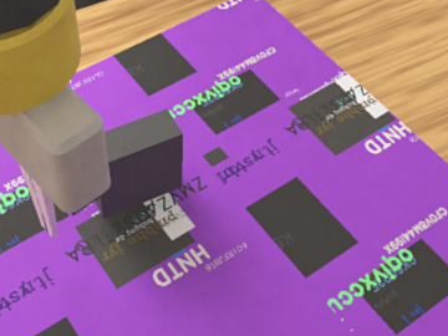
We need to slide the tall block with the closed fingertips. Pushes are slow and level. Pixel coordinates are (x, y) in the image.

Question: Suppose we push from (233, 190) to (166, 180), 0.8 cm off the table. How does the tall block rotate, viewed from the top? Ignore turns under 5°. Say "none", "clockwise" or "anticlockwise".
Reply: anticlockwise
